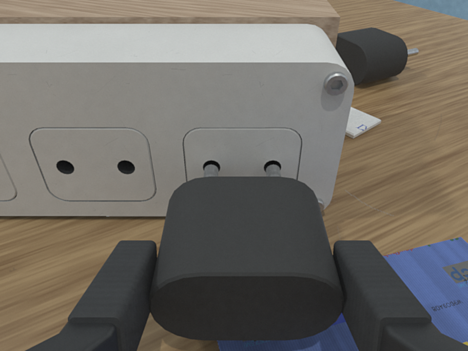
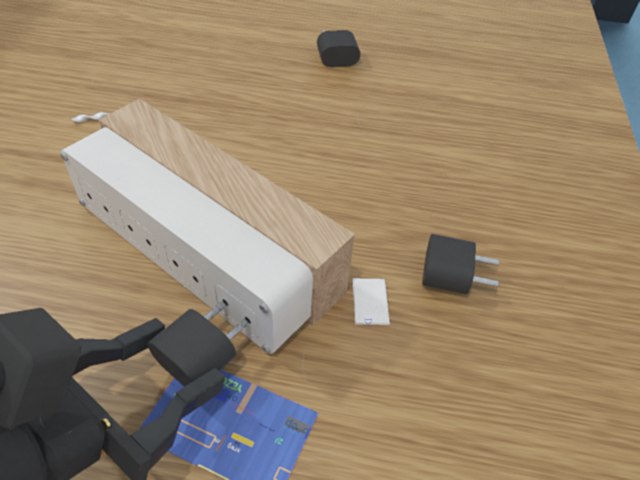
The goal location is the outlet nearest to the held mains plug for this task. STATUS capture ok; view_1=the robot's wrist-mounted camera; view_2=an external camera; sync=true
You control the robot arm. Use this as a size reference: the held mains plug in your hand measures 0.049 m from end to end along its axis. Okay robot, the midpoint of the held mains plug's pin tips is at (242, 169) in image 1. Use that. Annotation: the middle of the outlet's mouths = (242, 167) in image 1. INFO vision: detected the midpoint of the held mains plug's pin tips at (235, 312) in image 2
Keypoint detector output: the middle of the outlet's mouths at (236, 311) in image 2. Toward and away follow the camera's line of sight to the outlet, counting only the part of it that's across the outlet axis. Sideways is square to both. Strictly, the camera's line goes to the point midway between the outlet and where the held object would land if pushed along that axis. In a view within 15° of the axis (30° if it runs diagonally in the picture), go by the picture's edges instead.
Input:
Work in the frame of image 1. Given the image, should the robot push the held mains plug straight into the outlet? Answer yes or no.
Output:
Yes. It's lined up and straight, so slide it straight in.
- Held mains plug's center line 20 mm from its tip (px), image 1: (243, 213)
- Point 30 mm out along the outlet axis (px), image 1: (243, 238)
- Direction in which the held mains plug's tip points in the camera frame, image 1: [0.00, -0.61, 0.80]
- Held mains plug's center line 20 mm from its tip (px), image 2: (210, 334)
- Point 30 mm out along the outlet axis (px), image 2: (198, 344)
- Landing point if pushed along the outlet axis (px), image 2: (236, 311)
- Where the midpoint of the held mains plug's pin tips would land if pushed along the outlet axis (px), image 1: (242, 166)
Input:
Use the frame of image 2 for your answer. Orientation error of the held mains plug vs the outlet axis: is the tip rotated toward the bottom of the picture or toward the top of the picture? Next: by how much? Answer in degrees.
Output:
0°
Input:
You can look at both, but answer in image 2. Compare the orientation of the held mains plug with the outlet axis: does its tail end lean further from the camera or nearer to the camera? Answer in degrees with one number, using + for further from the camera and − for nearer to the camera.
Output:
0
